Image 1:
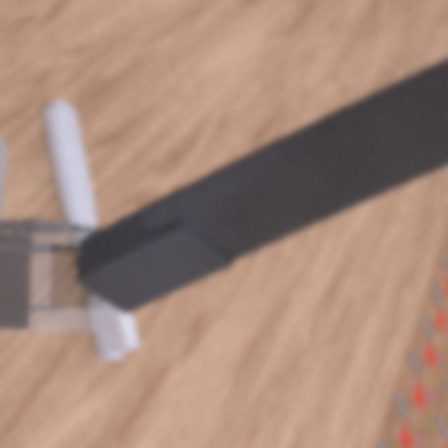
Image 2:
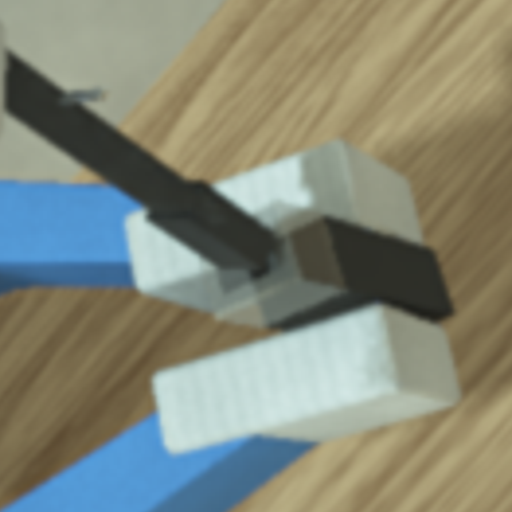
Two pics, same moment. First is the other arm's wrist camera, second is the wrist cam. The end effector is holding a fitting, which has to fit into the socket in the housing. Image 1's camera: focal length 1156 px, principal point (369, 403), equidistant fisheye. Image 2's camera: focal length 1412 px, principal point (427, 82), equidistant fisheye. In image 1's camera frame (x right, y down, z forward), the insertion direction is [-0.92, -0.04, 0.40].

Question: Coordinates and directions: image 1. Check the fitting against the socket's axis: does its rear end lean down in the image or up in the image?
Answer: Up

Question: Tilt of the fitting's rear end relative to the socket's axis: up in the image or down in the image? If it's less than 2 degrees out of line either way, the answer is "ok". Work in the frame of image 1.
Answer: Up

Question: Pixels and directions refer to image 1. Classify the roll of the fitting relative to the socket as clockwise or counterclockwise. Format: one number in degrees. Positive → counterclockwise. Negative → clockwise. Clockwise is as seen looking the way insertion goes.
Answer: -27

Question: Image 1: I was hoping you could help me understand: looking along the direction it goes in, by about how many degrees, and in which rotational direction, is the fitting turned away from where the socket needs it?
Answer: 27° clockwise

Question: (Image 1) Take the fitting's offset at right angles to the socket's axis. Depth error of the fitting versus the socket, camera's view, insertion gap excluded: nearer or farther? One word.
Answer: farther

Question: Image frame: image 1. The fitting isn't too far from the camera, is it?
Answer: Yes, it is.
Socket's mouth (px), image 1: (77, 277)
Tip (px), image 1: (101, 278)
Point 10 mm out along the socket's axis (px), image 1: (188, 274)
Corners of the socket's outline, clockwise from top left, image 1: (51, 243), (104, 249), (102, 309), (50, 306)
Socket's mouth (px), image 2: (244, 259)
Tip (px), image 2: (249, 252)
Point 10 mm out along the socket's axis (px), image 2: (181, 243)
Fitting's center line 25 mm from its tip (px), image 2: (55, 117)
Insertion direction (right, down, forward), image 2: [0.44, 0.24, 0.87]
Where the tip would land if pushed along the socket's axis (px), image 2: (256, 254)
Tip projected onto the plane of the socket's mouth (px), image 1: (88, 278)

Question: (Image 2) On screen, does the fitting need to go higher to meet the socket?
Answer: No
